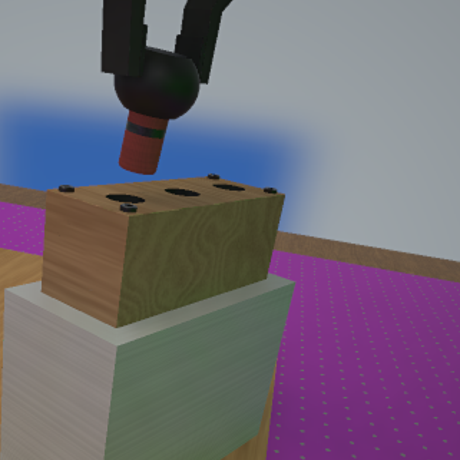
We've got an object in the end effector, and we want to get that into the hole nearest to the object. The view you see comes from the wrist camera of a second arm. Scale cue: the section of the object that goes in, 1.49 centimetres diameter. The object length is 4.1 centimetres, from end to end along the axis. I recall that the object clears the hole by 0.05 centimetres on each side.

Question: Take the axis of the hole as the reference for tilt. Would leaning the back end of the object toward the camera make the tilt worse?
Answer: Yes

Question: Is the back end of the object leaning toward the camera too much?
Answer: Yes

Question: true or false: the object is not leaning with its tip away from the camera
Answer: false

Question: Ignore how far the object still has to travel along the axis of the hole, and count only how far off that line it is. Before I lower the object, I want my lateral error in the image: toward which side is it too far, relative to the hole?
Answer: The right.

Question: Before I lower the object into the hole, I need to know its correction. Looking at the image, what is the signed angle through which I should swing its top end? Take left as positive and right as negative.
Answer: 6°
